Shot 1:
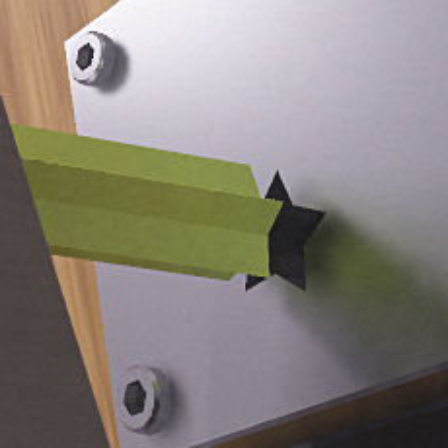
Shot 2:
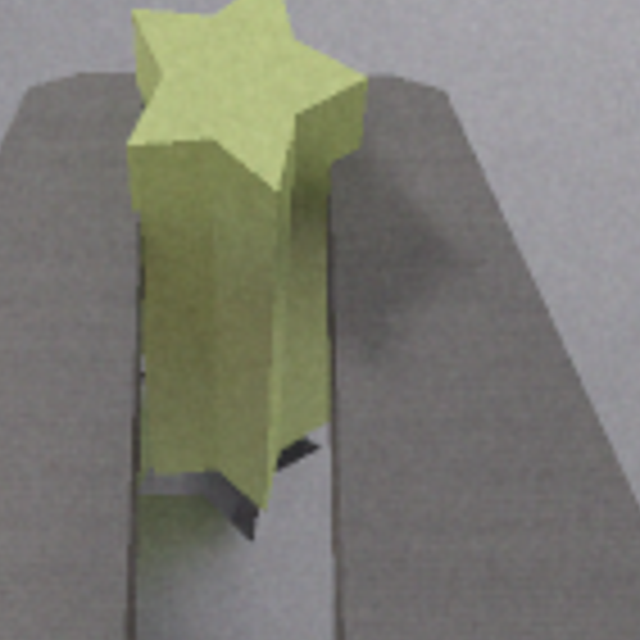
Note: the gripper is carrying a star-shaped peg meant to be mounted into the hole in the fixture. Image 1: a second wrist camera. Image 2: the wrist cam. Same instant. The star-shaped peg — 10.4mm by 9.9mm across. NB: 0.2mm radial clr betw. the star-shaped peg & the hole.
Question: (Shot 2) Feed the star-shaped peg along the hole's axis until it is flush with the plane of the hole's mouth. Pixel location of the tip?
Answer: (221, 435)
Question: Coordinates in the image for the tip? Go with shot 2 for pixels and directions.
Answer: (234, 418)
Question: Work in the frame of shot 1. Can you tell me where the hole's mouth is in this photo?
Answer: (275, 236)
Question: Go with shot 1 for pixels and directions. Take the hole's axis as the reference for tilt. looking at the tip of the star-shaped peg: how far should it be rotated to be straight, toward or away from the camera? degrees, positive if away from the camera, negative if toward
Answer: +14°
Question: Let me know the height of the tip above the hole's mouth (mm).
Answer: 3.2 mm
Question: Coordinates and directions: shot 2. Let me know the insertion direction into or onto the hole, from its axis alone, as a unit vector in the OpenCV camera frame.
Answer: [-0.22, 0.54, 0.81]
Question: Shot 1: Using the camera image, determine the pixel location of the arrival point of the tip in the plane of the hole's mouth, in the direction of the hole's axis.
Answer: (275, 233)
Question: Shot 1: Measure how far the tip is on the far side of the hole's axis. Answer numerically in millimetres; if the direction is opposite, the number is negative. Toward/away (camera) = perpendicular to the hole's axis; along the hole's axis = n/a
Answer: 0.1
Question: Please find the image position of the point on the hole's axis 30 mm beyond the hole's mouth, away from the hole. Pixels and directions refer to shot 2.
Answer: (375, 251)
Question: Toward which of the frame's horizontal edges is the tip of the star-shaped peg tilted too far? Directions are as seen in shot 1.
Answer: Toward the top edge
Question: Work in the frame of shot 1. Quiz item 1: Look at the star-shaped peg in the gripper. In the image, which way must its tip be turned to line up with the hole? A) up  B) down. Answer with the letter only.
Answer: B
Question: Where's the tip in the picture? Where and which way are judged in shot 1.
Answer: (249, 227)
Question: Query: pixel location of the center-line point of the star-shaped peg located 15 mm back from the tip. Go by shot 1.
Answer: (91, 202)
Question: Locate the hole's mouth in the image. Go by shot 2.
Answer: (221, 439)
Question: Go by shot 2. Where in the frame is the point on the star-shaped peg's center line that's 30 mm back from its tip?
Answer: (235, 174)
